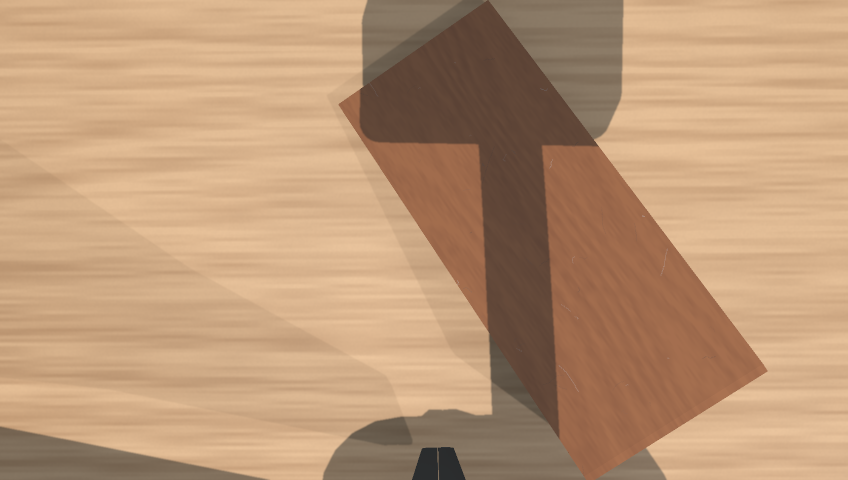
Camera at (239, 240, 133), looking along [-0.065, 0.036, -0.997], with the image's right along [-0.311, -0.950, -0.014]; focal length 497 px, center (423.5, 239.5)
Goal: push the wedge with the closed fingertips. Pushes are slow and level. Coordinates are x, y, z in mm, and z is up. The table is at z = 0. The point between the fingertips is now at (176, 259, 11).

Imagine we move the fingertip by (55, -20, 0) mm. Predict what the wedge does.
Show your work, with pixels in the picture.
The push goes from (438, 465) to (446, 234).
In the picture, it goes mostly up.
The center of mass is at (561, 272).
The push's line passes left of the center of mass.
Pushing up, left of the center of mass, turns it clockwise.
Answer: It slides, and turns clockwise by about 10° (seen from above).
